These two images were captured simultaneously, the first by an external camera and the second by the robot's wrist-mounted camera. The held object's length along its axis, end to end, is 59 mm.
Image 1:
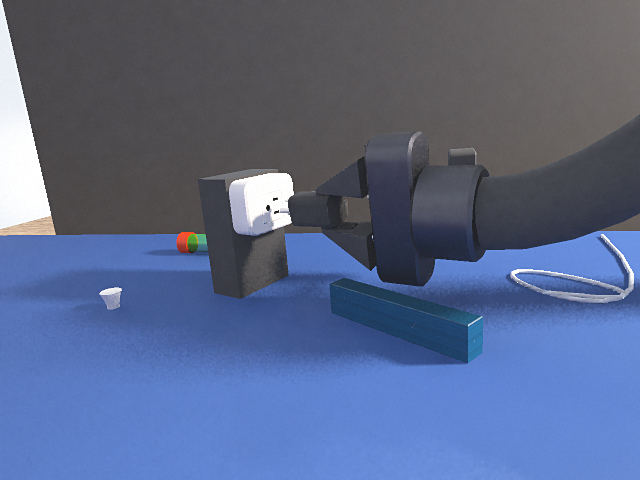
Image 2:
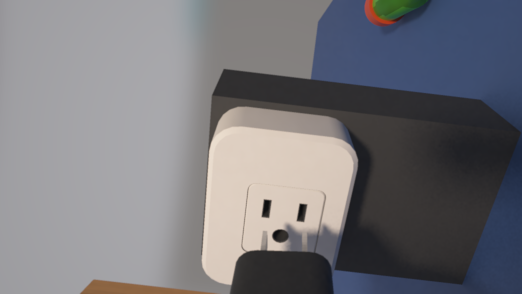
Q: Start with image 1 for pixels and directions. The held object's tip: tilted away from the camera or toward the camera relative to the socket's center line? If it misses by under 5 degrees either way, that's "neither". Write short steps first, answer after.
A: Tip at (284, 208)
50 mm back along its center line: (328, 209)
If it were straight, that would be at (328, 211)
The difference has a component of 0.4 px toward the camera
At about 0.66 px/mm, that's 0.4 / 0.66 = 0.6 mm
Its tail end leans asin(0.6 / 50) = 1° that way, so its tip points away from the camera
Answer: neither
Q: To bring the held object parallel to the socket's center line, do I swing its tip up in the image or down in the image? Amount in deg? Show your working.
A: Tip at (284, 208)
50 mm back along its center line: (328, 209)
If it were straight, that would be at (328, 211)
The difference has a component of 2.0 px up in the image
At about 1.15 px/mm, that's 2.0 / 1.15 = 1.7 mm
Its tail end leans asin(1.7 / 50) = 2° that way, so its tip points down in the image
Answer: 2 degrees up
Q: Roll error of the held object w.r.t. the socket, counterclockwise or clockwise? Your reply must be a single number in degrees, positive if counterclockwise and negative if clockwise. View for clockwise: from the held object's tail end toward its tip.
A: 7
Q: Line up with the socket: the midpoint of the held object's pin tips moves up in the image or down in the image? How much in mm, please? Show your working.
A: Tip at (284, 208), socket at (272, 206)
Gap along the axis ≈ 15.6 mm
Pushed straight in, it lands at (272, 207)
Its miss has a component of 1.0 px down in the image
Scale that way ≈ 1.05 px/mm
Offset = 1.0 / 1.05 = 1.0 mm
Answer: 1.0 mm up
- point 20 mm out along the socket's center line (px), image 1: (288, 207)
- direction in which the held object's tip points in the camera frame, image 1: [-0.80, -0.05, 0.59]
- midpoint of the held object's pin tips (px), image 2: (284, 251)
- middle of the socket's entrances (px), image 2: (282, 222)
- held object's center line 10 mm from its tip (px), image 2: (283, 271)
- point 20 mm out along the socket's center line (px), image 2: (282, 258)
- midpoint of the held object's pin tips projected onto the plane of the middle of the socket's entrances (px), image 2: (284, 224)
